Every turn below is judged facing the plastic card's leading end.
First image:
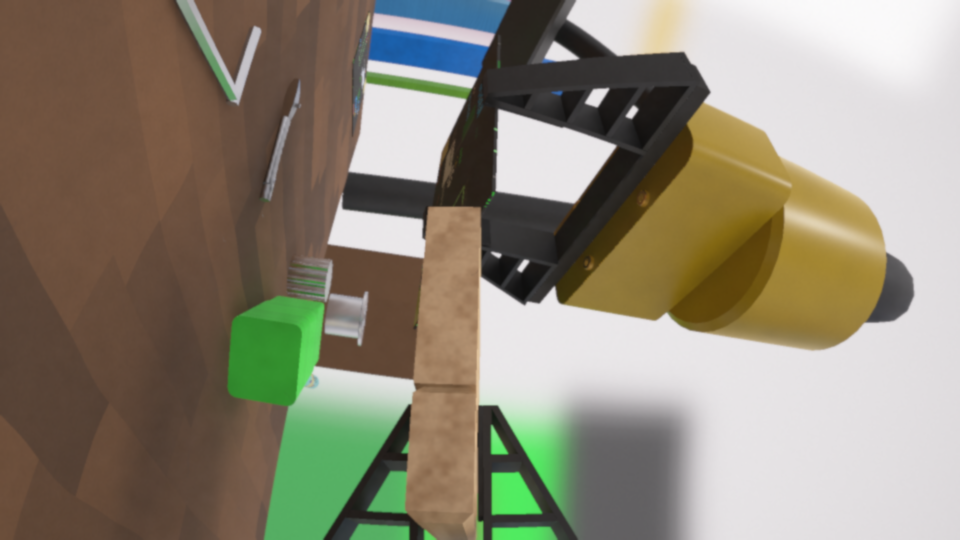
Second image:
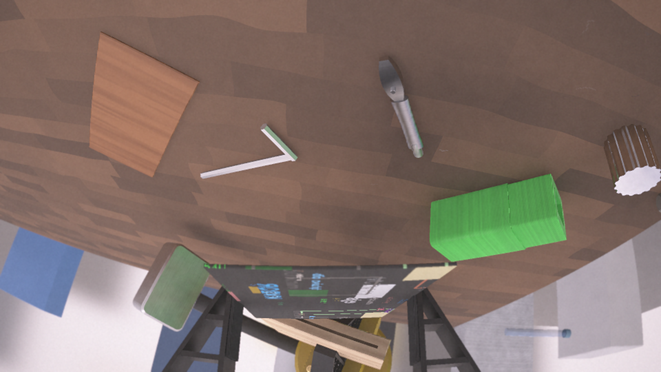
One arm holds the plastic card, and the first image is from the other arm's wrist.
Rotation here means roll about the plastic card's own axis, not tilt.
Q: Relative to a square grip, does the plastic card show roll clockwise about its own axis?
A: Yes
